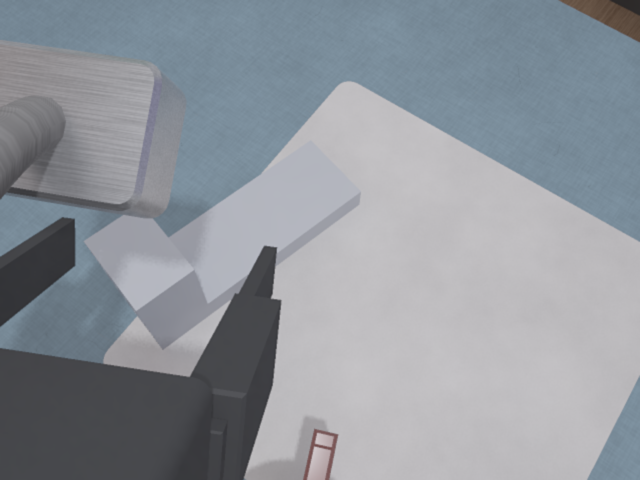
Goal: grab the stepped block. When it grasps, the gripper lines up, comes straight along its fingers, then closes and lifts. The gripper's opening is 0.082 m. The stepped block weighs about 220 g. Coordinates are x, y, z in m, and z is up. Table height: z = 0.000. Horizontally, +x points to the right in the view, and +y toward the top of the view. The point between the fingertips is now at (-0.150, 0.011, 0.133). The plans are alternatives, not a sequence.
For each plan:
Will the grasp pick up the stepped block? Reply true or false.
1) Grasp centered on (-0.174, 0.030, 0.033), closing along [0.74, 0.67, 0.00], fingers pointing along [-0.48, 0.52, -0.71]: true
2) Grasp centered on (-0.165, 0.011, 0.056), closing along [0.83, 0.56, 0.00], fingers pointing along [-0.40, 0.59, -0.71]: false
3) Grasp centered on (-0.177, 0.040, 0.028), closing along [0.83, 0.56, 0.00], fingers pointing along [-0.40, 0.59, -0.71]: true
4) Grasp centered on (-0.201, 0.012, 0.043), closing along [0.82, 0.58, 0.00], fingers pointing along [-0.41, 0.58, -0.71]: false
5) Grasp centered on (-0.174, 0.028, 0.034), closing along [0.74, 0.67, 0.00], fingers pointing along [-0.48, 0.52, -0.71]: true
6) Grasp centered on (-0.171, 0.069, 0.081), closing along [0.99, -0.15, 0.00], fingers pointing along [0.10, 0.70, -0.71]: false
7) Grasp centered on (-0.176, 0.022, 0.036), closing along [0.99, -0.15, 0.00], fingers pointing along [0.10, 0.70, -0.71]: false
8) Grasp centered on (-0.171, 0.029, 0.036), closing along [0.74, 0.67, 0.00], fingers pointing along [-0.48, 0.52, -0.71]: true
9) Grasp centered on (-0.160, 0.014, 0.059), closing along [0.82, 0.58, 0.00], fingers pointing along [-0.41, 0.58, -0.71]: false
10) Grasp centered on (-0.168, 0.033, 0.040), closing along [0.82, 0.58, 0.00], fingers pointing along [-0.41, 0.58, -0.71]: true
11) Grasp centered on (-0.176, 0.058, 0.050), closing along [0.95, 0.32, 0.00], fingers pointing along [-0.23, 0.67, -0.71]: true
